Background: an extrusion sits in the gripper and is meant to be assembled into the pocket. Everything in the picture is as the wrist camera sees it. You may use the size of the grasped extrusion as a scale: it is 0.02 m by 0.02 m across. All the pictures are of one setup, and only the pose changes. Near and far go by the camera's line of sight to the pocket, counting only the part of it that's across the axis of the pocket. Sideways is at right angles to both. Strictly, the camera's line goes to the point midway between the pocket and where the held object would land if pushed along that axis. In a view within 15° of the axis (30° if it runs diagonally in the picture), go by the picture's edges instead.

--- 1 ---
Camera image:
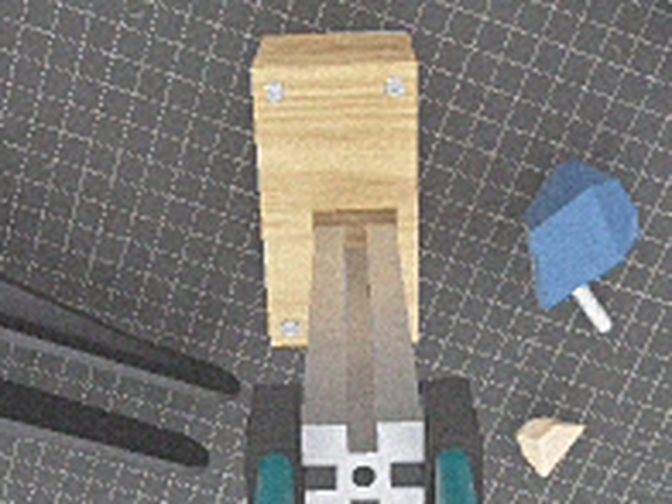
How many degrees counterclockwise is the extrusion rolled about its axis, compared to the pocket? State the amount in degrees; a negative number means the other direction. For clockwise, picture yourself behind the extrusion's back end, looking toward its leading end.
0
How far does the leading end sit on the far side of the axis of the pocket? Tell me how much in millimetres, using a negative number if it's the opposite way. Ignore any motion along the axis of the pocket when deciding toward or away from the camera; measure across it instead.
0.0
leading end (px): [356, 264]

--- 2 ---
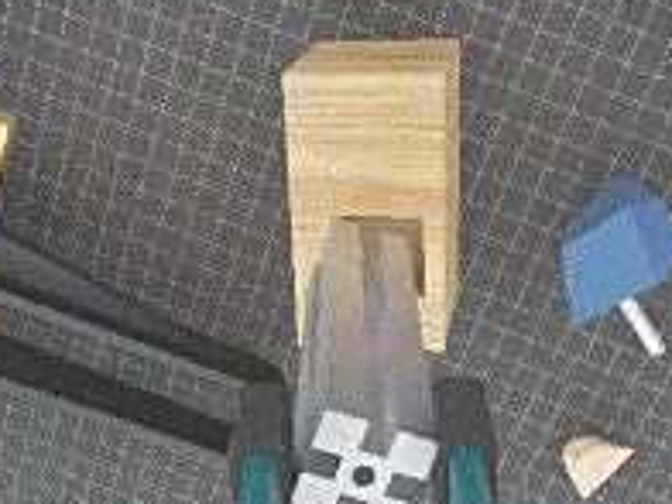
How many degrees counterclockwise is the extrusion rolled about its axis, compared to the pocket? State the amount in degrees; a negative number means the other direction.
-21
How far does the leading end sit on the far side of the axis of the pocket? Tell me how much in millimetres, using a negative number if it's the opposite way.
-0.7
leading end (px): [356, 264]

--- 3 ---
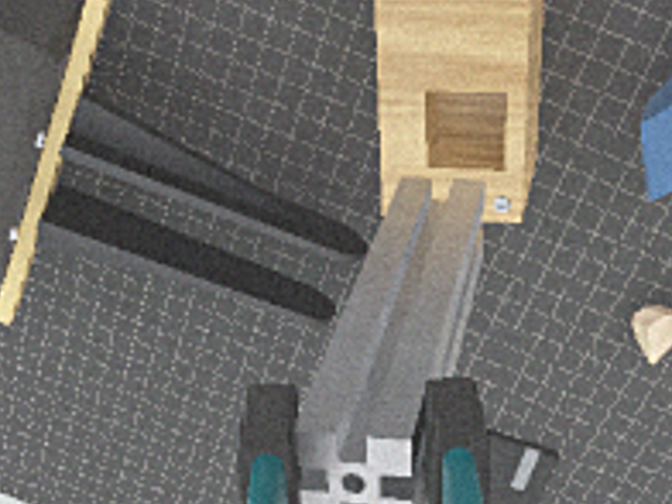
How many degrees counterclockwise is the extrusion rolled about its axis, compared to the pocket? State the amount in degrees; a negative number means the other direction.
0
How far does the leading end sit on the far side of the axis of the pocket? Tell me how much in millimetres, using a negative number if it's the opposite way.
+4.5
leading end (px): [442, 216]

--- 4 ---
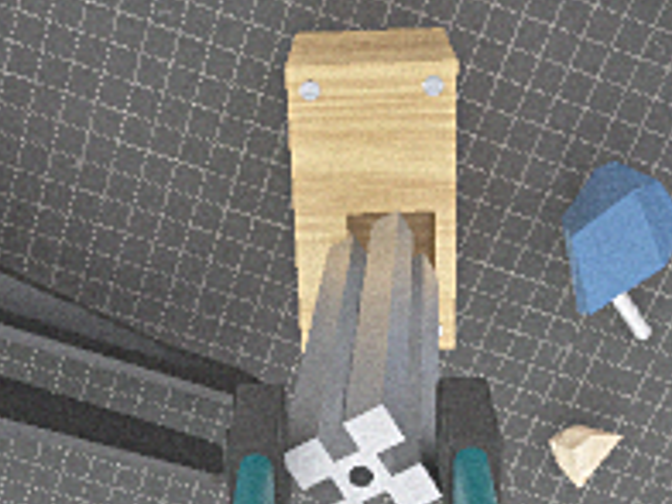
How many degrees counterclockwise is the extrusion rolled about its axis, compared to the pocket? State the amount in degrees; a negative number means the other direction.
+29
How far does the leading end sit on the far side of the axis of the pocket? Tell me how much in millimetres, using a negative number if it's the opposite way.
+1.1
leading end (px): [383, 261]

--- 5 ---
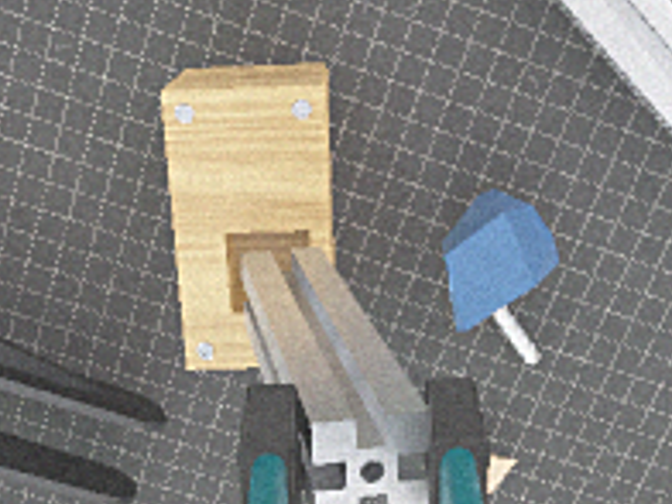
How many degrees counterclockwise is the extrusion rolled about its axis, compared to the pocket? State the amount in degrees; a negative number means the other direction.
0
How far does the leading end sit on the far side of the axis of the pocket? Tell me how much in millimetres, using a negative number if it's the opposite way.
0.0
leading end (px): [282, 288]

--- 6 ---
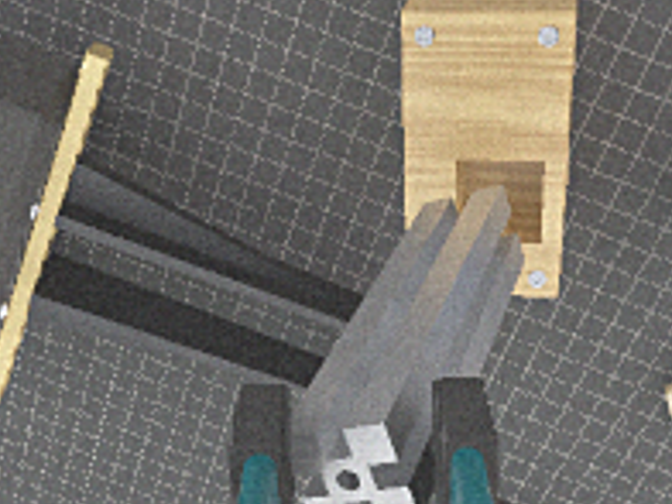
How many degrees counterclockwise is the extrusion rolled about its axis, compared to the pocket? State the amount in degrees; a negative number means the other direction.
+18
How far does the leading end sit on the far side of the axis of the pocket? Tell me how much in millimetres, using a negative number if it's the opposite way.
+2.4
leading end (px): [474, 231]

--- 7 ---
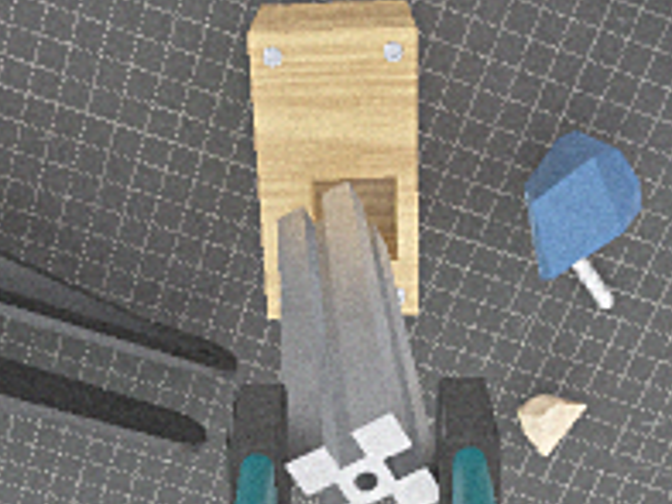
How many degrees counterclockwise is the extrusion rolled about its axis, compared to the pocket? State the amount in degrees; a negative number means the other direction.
+27
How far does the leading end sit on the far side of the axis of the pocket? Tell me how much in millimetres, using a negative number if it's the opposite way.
-0.1
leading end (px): [332, 232]

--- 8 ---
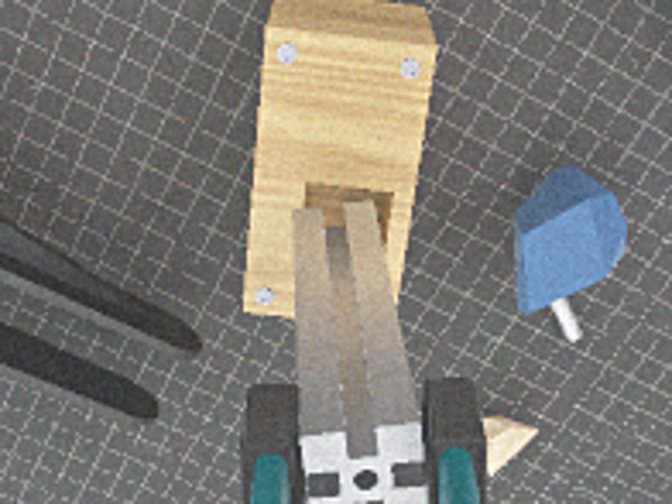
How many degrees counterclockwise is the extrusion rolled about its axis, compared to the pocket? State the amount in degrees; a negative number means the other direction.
+13
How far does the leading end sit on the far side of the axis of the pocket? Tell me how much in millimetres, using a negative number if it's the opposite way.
+1.7
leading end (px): [337, 243]
